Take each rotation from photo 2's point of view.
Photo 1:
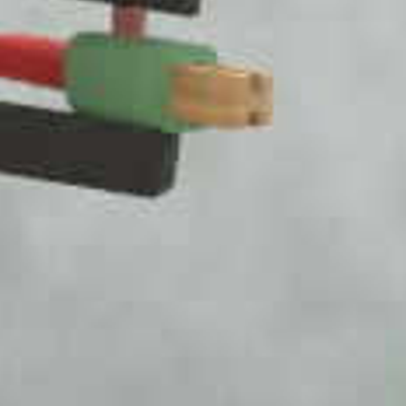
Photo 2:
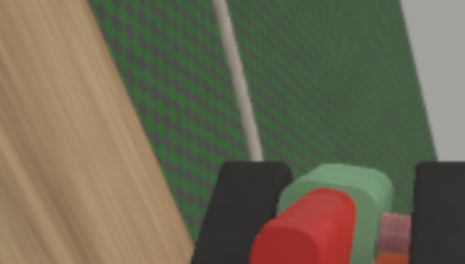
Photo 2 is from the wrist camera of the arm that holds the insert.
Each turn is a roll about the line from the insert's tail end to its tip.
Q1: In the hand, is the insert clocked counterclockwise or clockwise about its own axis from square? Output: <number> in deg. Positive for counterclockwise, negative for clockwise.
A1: -9
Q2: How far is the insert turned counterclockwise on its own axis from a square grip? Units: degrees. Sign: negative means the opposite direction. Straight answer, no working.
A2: -9
